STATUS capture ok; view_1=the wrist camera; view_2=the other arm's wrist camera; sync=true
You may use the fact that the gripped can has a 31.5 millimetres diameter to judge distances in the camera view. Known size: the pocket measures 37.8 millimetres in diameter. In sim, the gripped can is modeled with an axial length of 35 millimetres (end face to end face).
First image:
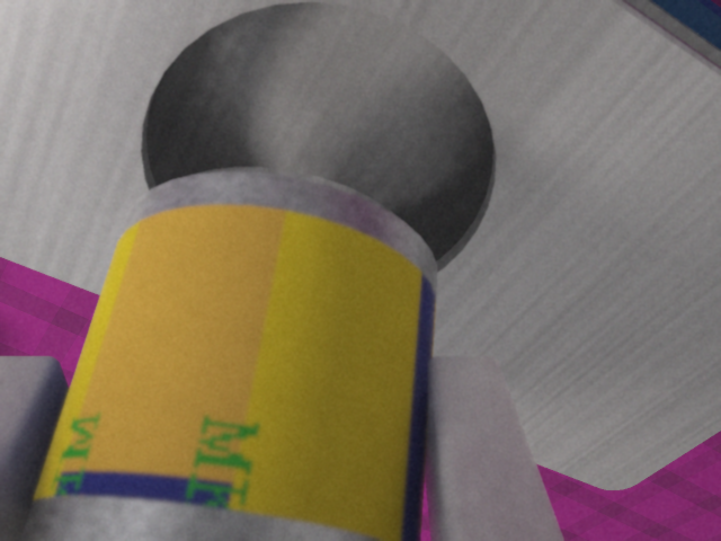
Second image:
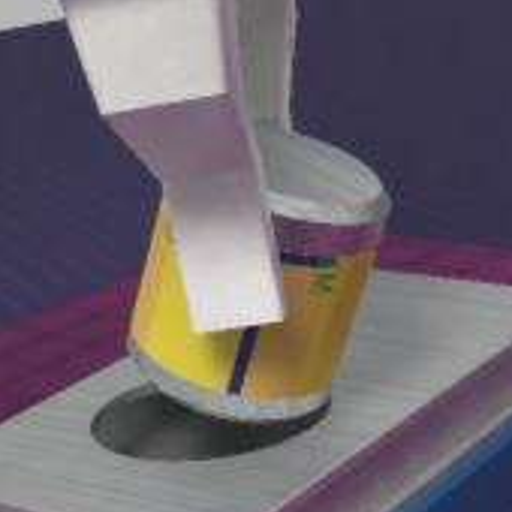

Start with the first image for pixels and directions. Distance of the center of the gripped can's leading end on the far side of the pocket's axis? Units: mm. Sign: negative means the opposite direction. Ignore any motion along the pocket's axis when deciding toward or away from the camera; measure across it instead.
4.2
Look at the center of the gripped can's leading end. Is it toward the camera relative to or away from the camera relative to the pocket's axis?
away
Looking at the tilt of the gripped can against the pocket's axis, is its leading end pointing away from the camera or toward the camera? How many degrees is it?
toward, 22 degrees
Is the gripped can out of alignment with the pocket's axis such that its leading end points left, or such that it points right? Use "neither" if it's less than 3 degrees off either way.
neither
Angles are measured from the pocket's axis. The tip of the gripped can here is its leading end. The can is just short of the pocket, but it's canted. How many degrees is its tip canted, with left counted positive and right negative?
-2°
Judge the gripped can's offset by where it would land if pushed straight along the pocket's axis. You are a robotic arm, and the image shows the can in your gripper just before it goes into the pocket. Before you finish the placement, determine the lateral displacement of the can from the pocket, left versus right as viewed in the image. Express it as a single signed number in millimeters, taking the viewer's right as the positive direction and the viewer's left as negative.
-2.4 mm
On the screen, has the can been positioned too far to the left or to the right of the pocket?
It has been positioned too far to the left.
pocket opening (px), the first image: (319, 180)
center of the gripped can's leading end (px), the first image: (286, 248)
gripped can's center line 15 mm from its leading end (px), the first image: (259, 387)
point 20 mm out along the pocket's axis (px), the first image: (303, 309)
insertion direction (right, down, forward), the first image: [0.02, -0.65, 0.76]
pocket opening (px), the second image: (210, 410)
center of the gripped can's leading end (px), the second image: (226, 373)
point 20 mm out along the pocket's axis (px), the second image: (195, 287)
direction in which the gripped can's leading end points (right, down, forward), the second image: [-0.30, 0.78, 0.55]
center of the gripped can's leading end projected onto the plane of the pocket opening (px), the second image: (231, 416)
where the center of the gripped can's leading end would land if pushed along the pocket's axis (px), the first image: (292, 208)
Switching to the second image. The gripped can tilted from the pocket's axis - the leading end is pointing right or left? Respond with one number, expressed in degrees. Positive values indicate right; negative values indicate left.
-20
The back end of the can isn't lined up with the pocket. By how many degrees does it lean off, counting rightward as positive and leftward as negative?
+20°
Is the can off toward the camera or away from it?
toward
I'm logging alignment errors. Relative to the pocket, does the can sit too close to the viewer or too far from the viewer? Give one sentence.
It sits too close to the viewer.
